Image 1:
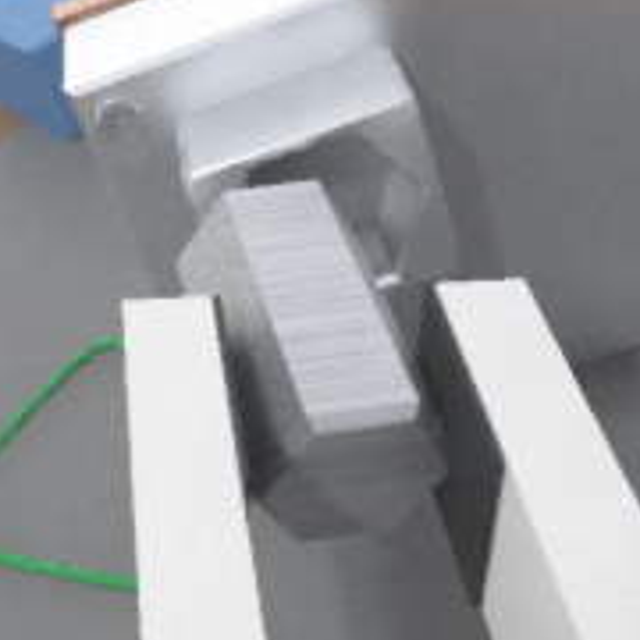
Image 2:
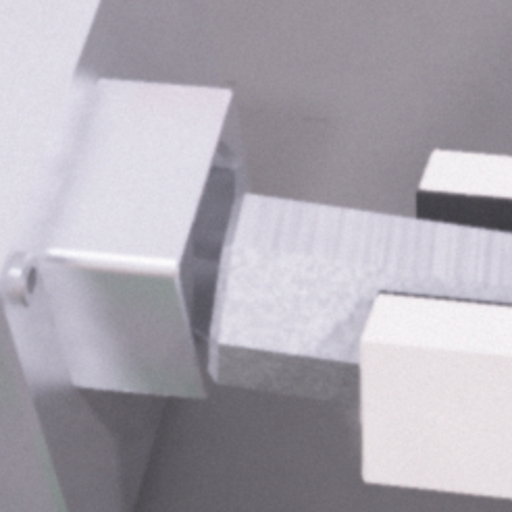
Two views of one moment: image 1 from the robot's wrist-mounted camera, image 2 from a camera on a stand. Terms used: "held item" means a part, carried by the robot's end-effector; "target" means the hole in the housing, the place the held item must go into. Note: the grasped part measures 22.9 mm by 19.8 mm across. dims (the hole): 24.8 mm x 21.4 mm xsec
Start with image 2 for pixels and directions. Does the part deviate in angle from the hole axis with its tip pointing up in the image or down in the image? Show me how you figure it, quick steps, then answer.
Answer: Tip at (220, 287)
10 mm back along its center line: (304, 299)
If it were straight, that would be at (303, 295)
The difference has a component of 4.6 px down in the image
At about 8.44 px/mm, that's 4.6 / 8.44 = 0.5 mm
Its tail end leans asin(0.5 / 10) = 3° that way, so its tip points up in the image
Final answer: Up
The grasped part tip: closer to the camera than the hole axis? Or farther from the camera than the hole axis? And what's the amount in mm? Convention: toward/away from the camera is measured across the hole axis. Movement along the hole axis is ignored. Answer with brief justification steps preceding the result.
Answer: Image 2: tip at (220, 287), hole at (220, 245)
Image 1: tip at (264, 244), hole at (325, 225)
Let g be the gap along the axis, d the offset away from image 2's camera, and s the offset downward in image 2
s ≈ 5.0 mm
In image 2 it looks 0.5 mm out along the axis: 0.97 g + 0.24 d = 0.5
In image 1 it looks -7.8 mm across the axis (right is positive): 0.64 d - 0.76 s = -7.8
Solving: g = 2.1 mm, d = -6.2 mm
Final answer: 6.2 mm closer
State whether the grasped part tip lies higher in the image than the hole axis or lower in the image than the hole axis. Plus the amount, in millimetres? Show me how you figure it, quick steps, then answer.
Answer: Tip at (220, 287), hole at (220, 245)
Gap along the axis ≈ 2.1 mm
Pushed straight in, it lands at (203, 285)
Its miss has a component of 42.0 px down in the image
Scale that way ≈ 8.33 px/mm
Offset = 42.0 / 8.33 = 5.0 mm
Final answer: 5.0 mm lower
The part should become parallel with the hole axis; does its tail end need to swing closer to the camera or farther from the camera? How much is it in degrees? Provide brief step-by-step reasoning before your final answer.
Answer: Tip at (220, 287)
10 mm back along its center line: (304, 299)
If it were straight, that would be at (303, 295)
The difference has a component of 3.4 px farther from the camera
At about 1.79 px/mm, that's 3.4 / 1.79 = 1.9 mm
Its tail end leans asin(1.9 / 10) = 11° that way, so its tip points closer to the camera
Final answer: 11° closer
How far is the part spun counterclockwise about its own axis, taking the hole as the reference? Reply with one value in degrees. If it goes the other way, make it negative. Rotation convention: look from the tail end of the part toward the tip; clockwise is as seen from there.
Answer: -19
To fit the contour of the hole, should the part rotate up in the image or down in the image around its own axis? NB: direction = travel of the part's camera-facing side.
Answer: Down
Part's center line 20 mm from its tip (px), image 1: (307, 354)
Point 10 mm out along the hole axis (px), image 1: (338, 267)
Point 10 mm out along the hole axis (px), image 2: (300, 252)
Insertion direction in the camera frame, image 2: [-0.98, -0.09, 0.16]
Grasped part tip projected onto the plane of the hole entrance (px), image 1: (262, 235)
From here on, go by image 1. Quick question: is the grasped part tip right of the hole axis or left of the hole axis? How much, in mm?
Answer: 7.9 mm left
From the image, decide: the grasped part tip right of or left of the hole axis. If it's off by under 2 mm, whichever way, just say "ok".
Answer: Left
